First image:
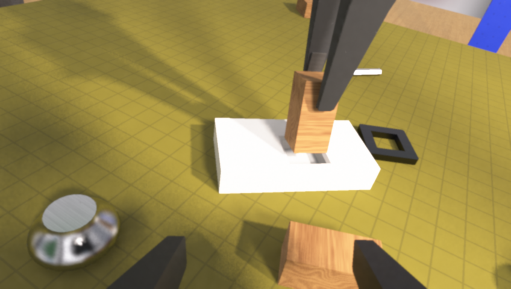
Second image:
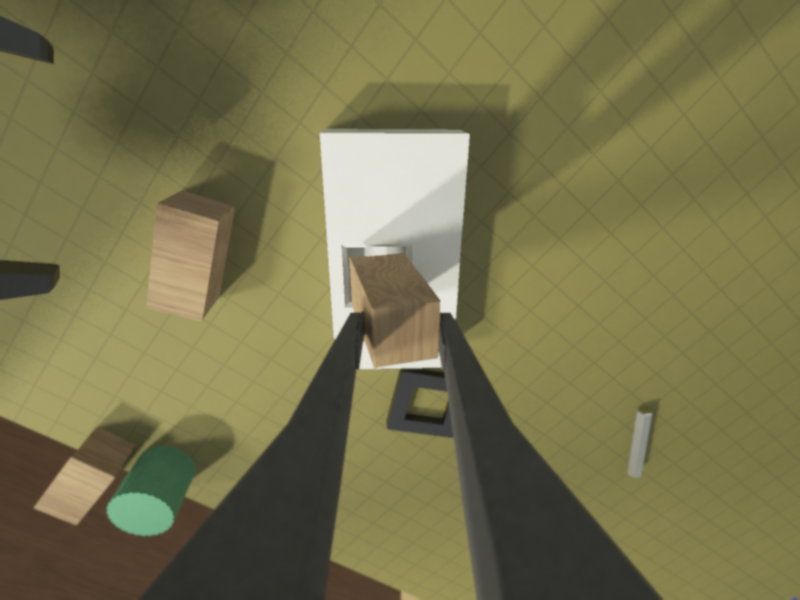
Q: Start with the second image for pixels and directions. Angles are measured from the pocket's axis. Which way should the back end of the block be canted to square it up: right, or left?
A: It should be canted left.
